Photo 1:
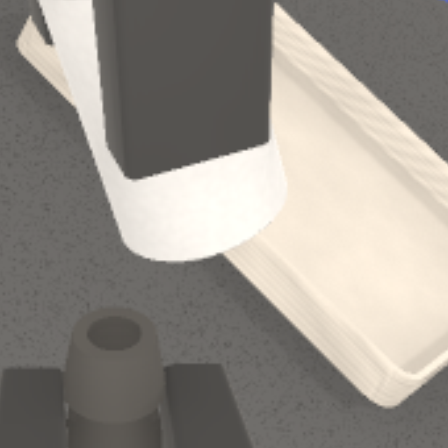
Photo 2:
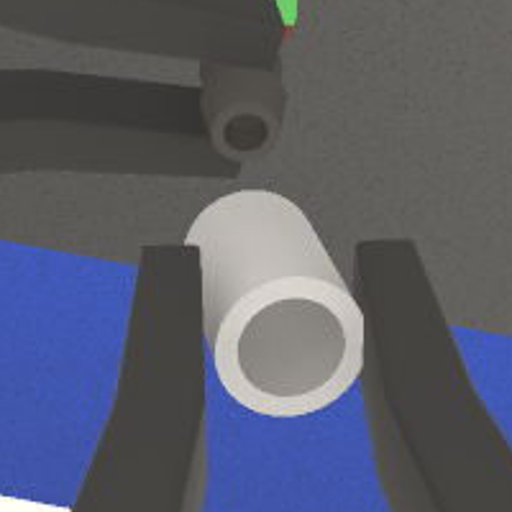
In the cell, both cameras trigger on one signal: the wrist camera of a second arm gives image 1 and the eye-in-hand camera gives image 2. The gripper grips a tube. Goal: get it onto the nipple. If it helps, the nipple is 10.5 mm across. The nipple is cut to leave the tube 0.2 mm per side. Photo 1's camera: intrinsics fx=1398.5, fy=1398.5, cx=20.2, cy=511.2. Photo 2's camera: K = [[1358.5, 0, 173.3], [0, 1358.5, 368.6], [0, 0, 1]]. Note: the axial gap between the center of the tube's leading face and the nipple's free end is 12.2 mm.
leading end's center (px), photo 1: [203, 210]
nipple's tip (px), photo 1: [114, 333]
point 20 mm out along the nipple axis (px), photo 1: [116, 149]
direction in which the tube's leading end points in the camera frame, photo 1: [0.33, 0.68, 0.65]
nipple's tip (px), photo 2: [245, 132]
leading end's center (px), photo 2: [248, 252]
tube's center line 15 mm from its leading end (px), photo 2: [272, 306]
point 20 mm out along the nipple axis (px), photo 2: [254, 237]
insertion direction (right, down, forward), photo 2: [-0.01, -0.69, 0.73]
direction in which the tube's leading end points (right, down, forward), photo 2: [-0.12, -0.45, 0.88]
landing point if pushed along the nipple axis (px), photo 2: [244, 190]
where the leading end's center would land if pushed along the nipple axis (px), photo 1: [196, 317]

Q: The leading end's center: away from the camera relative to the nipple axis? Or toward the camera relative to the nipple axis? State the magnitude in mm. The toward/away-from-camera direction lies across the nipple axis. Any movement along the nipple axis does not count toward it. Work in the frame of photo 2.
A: 8.3 mm away

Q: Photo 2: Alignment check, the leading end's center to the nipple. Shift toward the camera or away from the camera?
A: toward

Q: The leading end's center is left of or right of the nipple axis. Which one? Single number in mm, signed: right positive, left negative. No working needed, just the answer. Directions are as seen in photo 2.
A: -0.7

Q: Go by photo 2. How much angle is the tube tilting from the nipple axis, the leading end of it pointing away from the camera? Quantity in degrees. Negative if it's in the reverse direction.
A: +15

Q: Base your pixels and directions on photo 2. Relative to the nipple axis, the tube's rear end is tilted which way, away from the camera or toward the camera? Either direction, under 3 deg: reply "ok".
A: toward

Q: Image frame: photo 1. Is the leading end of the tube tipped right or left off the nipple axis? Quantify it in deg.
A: 17 deg right

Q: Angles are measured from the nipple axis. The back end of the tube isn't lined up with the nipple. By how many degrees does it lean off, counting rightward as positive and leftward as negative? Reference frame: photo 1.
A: -17°
